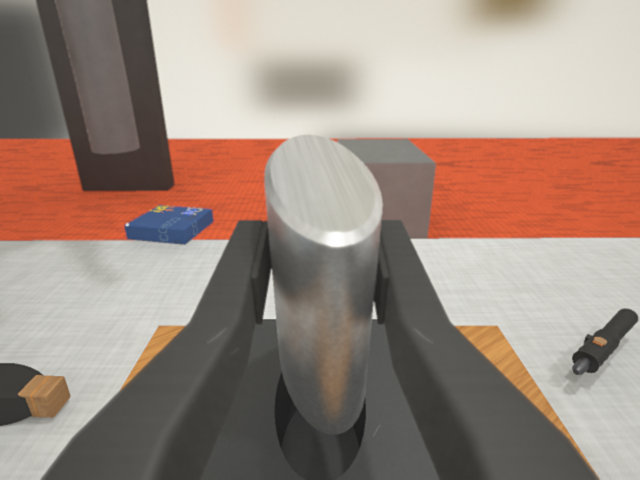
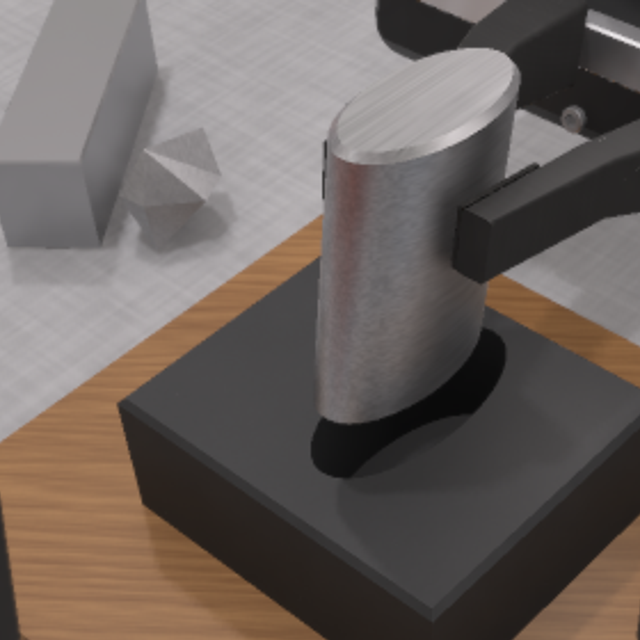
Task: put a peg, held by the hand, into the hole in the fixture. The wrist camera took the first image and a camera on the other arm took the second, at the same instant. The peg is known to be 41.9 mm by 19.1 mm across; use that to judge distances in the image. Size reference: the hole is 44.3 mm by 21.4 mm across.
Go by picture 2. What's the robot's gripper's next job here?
Tilt the peg's upper end 7° left and 7° to the near side, pivoting on its leading end. Roll it 9° clockwise, as seen from its upper end. Shift the peg 0.17 cm right and 0.19 cm to the far side. Then slide it straight in.

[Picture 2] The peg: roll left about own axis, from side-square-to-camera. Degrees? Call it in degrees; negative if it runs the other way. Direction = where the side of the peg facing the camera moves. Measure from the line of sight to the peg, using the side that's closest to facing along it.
29

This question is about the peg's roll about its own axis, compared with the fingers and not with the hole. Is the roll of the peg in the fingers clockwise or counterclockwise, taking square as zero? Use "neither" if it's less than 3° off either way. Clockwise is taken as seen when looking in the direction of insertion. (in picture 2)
Counterclockwise
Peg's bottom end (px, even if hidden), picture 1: [320, 353]
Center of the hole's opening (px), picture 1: [320, 395]
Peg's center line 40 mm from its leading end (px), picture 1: [319, 202]
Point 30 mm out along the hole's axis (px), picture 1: [320, 286]
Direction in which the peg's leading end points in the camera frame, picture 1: [0.00, 0.83, 0.55]
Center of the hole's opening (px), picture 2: [410, 398]
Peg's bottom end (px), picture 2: [399, 361]
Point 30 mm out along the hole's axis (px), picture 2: [407, 258]
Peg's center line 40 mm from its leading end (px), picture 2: [424, 134]
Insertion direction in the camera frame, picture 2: [0.06, 0.63, 0.78]
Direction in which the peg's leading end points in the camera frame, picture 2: [-0.05, 0.72, 0.70]
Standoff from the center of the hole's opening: 1.04 cm
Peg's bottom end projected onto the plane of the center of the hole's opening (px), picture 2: [400, 407]
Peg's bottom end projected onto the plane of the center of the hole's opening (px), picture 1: [320, 387]
